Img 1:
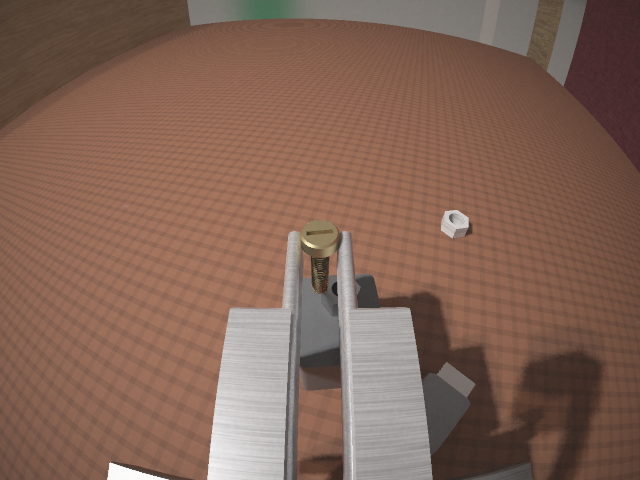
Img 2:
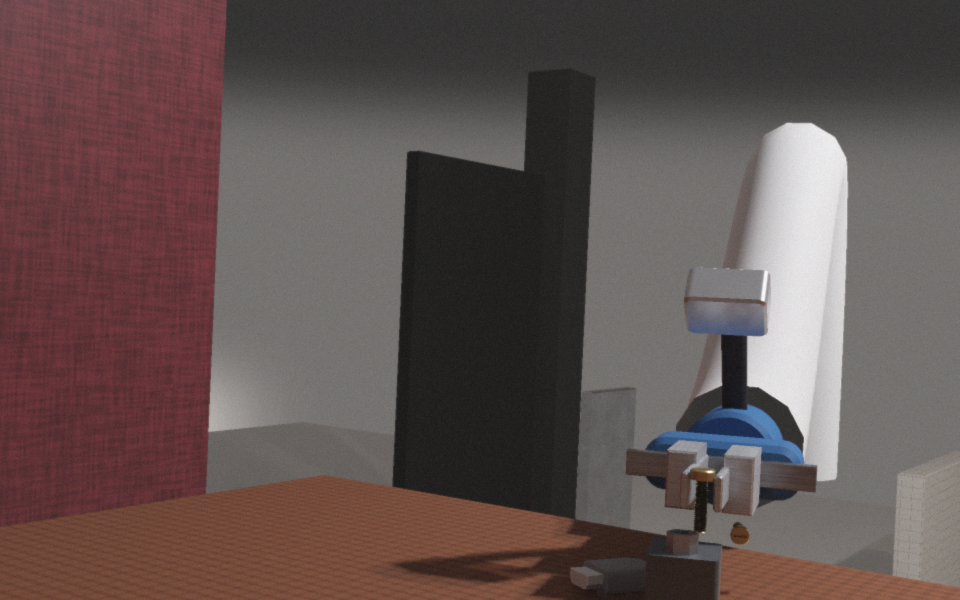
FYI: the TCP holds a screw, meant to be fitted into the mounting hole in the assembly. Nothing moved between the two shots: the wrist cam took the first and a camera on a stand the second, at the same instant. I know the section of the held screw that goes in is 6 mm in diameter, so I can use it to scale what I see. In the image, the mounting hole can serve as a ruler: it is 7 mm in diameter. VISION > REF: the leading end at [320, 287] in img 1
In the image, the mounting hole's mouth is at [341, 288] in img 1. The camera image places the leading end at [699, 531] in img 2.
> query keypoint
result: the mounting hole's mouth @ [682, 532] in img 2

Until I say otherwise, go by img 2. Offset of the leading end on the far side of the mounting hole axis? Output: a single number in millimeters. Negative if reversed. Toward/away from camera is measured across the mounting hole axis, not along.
-0.9

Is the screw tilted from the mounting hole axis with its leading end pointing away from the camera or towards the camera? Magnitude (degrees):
0°
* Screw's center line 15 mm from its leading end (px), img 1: [320, 261]
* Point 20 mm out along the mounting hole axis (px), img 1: [344, 253]
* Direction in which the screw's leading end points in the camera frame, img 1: [0.00, 0.67, 0.74]
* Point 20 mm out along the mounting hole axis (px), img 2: [684, 488]
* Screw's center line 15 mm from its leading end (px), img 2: [701, 498]
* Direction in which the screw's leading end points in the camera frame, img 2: [-0.04, 1.00, 0.01]
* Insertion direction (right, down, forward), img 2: [-0.04, 1.00, 0.01]
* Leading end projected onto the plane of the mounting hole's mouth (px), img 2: [699, 534]
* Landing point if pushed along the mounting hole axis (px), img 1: [320, 289]

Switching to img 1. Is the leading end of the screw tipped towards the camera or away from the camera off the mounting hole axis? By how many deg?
0°

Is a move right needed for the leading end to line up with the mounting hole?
Yes

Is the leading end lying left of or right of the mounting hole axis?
Left
